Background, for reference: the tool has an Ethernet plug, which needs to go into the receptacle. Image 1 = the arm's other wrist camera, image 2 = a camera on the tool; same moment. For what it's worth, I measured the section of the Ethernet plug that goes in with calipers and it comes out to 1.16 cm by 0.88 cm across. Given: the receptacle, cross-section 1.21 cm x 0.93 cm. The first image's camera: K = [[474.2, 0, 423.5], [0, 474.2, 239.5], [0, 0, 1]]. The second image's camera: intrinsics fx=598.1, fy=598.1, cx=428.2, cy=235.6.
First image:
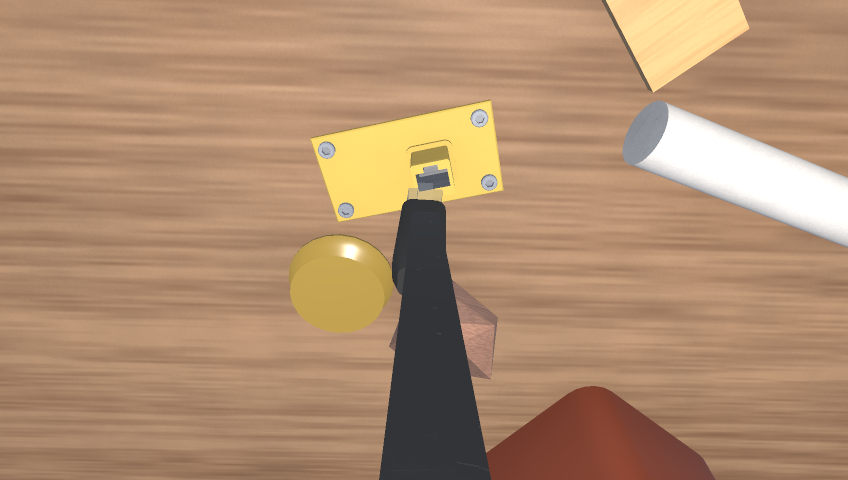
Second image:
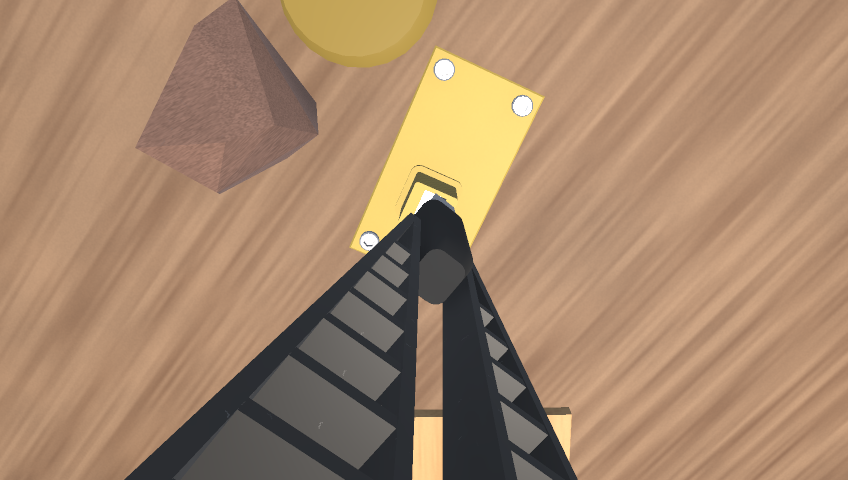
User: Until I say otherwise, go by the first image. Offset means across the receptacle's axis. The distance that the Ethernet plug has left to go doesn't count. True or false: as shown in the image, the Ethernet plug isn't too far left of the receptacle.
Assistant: False
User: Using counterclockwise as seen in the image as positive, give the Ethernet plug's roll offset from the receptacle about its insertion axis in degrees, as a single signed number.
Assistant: -15
